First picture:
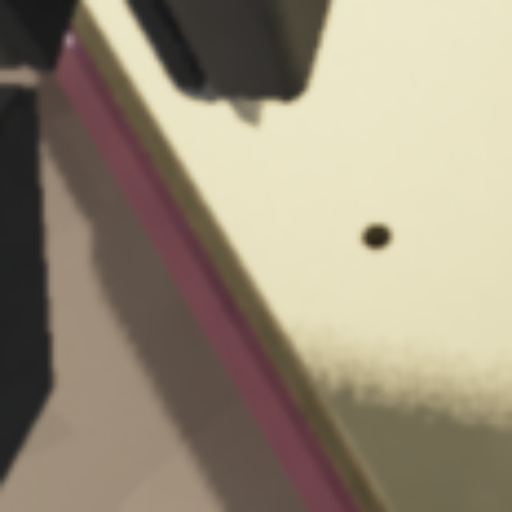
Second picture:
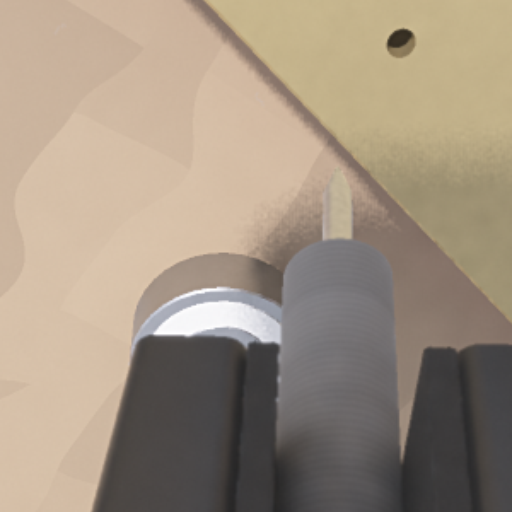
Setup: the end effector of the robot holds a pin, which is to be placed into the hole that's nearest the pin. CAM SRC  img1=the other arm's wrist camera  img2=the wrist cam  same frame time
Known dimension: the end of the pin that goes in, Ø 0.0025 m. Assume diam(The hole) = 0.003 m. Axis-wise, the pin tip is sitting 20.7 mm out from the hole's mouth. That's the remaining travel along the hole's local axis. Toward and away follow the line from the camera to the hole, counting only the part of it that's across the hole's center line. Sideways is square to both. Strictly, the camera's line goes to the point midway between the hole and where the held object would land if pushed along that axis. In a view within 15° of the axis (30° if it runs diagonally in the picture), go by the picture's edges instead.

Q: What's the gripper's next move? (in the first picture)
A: Swing the pin's tail end 8° right and 8° away from the camera, pivoting on its tip. Move the pin 8.7 mm right. Then guide it straight in.
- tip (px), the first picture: [258, 127]
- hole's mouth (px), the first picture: [376, 236]
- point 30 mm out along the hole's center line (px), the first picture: [356, 45]
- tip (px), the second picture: [337, 168]
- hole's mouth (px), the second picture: [401, 43]
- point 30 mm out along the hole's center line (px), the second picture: [449, 179]
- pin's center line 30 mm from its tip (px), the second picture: [337, 422]
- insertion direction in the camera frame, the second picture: [0.02, -0.68, 0.73]
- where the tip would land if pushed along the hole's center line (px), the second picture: [320, 78]
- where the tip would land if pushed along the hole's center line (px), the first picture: [278, 255]
